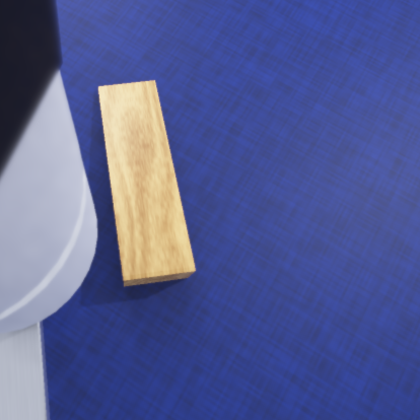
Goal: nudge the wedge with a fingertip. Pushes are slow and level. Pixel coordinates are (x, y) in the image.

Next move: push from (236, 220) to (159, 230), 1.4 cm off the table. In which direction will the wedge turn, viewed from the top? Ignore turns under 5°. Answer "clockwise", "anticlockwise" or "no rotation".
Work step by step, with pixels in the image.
In the image, it goes mostly left.
The center of mass is at (144, 198). Projected to the push's height, it's at (145, 194).
The push's line passes below the center of mass.
Pushing left, below the center of mass, turns it clockwise.
Answer: clockwise
